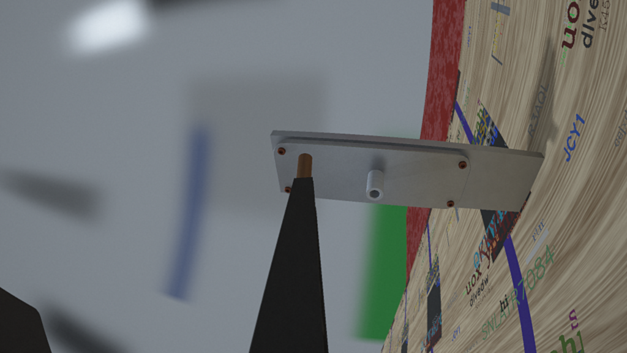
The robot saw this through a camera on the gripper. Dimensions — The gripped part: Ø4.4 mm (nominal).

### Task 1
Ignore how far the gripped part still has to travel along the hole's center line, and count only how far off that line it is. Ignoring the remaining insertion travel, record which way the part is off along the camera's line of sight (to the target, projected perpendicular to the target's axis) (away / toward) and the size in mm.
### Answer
Toward, 44.4 mm
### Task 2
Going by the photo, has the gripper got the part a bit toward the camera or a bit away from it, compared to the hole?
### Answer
A bit toward the camera, 44.4 mm.
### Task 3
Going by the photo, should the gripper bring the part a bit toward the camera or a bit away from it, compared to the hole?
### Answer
A bit away from the camera, 44.4 mm.
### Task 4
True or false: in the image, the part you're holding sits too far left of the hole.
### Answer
True
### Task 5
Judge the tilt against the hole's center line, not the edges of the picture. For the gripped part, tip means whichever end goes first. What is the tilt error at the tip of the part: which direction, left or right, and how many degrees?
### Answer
Left, 10.1°
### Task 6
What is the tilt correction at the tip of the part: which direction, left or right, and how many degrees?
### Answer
Right, 10.1°
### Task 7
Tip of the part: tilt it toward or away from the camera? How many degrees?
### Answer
Away, 7.8°
